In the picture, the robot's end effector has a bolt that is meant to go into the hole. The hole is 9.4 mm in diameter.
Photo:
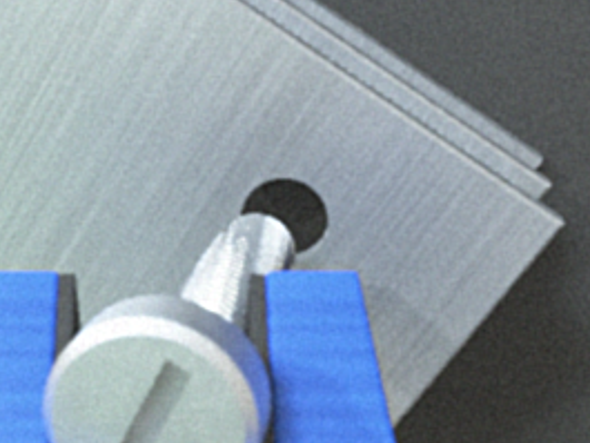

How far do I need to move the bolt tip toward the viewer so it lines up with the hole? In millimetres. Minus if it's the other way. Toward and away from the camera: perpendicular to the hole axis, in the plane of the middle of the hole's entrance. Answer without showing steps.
1.2
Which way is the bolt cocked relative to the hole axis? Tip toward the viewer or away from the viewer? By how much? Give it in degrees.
away, 1.2°
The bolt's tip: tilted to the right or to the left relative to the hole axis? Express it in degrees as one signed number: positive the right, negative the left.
3.4
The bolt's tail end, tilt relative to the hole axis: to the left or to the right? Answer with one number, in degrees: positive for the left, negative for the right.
3.4
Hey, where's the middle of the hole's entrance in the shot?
(283, 221)
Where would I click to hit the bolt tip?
(256, 251)
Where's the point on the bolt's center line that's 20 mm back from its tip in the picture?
(216, 315)
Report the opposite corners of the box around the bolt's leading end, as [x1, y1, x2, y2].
[218, 213, 294, 287]
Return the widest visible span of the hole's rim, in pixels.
89 px
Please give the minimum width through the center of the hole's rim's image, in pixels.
85 px
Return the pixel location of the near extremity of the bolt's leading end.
(269, 216)
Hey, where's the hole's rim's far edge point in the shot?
(269, 260)
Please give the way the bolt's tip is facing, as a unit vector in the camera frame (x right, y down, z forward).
[0.24, -0.36, 0.90]
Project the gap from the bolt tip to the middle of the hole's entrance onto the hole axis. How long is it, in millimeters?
8.5 mm
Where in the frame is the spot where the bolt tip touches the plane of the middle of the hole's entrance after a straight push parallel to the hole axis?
(266, 226)
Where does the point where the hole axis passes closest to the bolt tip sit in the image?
(275, 246)
